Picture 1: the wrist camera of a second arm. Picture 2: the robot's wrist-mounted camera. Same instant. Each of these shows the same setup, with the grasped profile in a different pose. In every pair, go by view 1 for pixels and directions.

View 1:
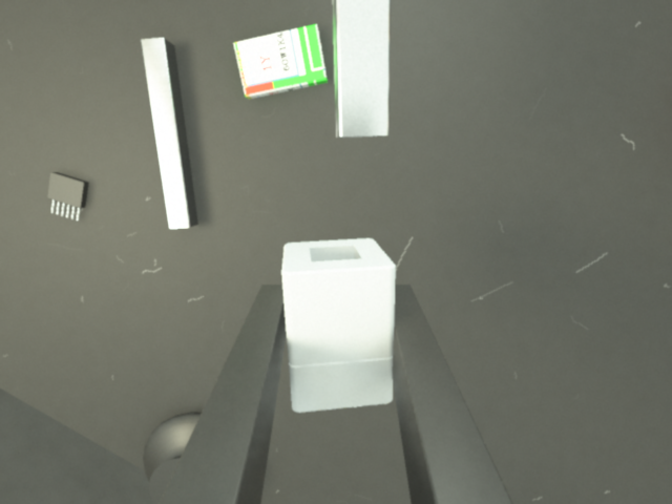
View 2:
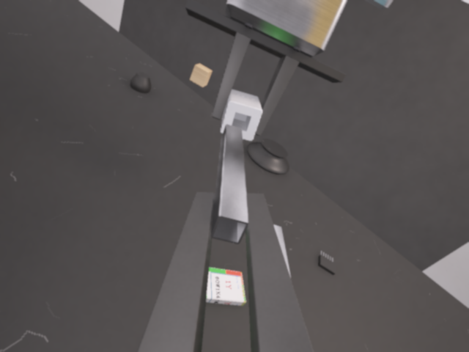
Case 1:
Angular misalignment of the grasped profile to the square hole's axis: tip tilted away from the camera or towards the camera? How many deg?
0°
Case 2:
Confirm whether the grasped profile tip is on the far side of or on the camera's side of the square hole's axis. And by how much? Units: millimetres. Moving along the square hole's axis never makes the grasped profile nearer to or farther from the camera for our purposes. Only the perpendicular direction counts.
0.9 mm to the far side
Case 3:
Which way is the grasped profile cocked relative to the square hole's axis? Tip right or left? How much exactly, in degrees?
0°
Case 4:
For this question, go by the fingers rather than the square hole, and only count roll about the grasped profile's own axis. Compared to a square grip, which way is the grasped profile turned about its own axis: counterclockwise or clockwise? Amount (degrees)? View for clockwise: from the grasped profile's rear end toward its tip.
17° clockwise
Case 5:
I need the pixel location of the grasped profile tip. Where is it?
(360, 136)
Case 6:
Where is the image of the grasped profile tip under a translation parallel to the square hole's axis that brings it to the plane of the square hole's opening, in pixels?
(361, 251)
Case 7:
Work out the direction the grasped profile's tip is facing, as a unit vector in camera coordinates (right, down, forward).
[0.03, 0.96, 0.29]

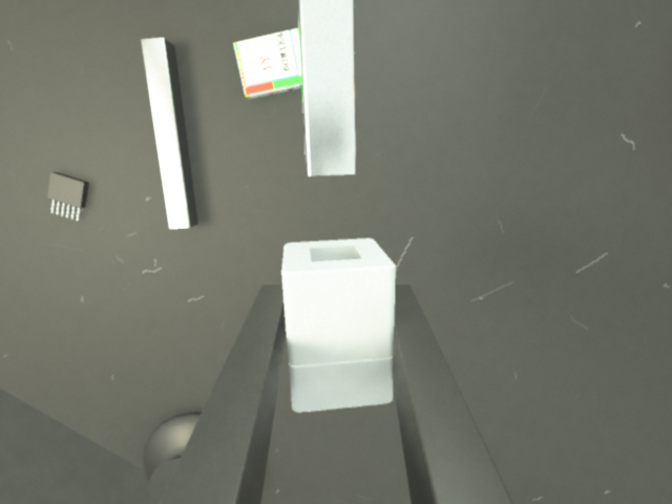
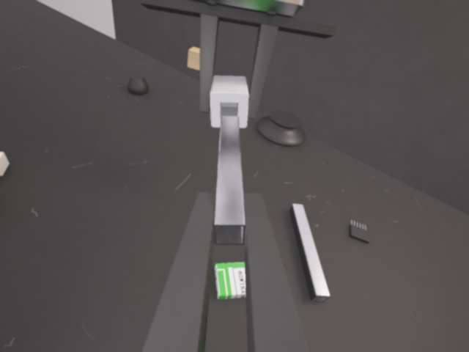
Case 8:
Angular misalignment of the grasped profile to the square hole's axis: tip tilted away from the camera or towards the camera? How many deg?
0°
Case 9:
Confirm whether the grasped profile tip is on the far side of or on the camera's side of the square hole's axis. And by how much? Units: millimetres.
0.2 mm to the far side
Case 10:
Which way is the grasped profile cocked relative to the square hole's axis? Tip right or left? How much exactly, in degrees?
0°
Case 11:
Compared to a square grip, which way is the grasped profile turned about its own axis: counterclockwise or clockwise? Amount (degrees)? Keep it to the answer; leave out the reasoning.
0°
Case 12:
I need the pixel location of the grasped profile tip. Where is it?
(329, 173)
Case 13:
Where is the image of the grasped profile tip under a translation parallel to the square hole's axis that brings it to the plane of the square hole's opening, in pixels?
(332, 252)
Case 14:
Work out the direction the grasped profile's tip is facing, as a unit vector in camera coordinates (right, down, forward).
[0.03, 0.96, 0.29]
